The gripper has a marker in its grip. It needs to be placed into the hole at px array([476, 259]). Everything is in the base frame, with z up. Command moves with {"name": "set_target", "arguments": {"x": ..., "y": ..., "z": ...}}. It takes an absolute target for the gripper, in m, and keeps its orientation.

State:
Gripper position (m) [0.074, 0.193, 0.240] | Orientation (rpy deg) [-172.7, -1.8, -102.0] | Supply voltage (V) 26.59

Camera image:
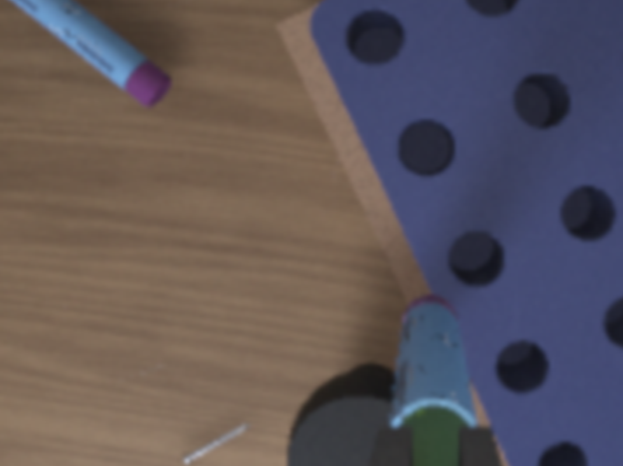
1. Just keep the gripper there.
{"name": "set_target", "arguments": {"x": 0.074, "y": 0.193, "z": 0.240}}
